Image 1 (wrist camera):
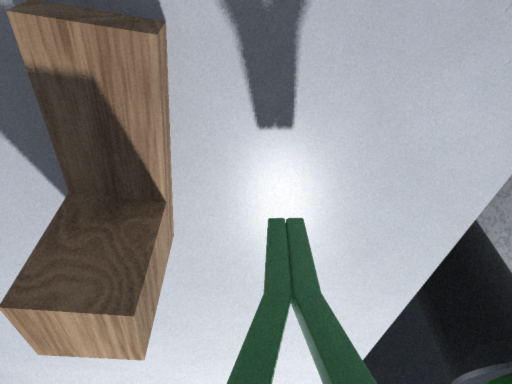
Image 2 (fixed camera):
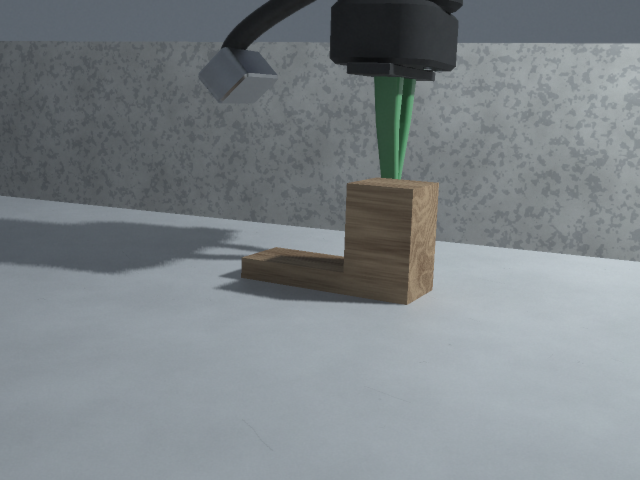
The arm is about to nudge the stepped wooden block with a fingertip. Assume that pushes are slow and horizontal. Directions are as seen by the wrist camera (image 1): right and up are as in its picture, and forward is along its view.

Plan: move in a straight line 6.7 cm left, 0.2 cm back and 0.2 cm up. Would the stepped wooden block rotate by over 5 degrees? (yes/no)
no
